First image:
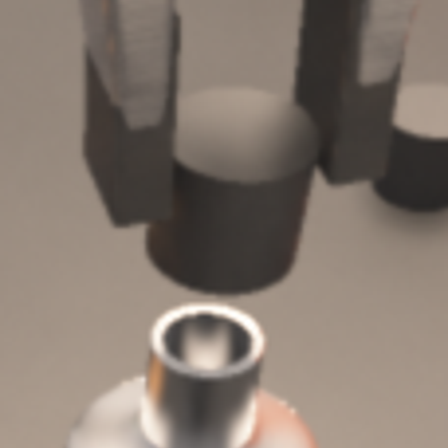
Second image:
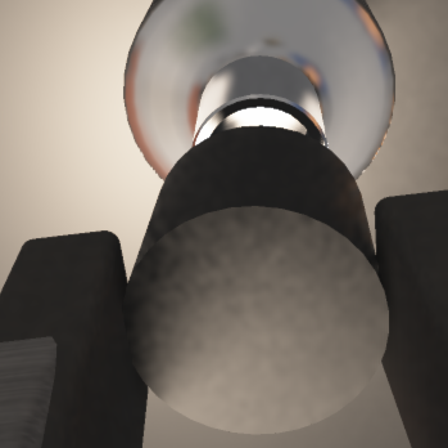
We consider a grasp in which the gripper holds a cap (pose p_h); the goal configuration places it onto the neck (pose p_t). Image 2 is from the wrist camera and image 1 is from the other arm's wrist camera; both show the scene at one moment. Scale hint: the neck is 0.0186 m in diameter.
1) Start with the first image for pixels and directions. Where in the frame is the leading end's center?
(219, 249)
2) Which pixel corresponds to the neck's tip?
(207, 339)
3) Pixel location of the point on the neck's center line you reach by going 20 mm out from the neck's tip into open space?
(220, 237)
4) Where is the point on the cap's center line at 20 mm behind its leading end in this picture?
(239, 140)
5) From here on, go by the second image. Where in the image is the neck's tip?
(260, 161)
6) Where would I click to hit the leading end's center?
(260, 224)
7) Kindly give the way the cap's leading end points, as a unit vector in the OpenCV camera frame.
[0.03, -0.41, 0.91]
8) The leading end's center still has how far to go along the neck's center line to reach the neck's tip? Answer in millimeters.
17.8 mm
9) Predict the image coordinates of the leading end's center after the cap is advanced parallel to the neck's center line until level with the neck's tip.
(259, 161)
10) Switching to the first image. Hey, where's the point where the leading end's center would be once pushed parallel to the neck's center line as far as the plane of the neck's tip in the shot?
(208, 339)
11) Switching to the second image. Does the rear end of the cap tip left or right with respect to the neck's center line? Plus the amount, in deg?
Left, 1°
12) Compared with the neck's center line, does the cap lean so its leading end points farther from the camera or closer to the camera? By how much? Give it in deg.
Farther, 3°
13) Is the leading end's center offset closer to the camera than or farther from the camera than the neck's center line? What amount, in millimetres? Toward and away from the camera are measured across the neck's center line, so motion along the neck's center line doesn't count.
Closer, 0.1 mm
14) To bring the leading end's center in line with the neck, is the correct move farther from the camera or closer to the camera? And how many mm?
Farther, 0.1 mm
